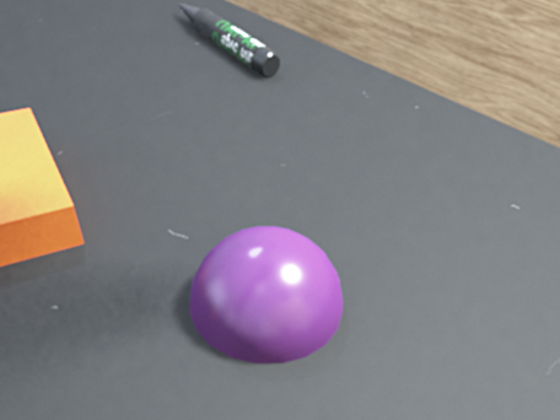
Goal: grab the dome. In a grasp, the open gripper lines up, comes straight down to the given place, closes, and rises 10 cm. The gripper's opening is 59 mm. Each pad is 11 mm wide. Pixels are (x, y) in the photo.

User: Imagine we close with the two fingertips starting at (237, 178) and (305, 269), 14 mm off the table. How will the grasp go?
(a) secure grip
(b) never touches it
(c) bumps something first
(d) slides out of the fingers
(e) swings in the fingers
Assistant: c
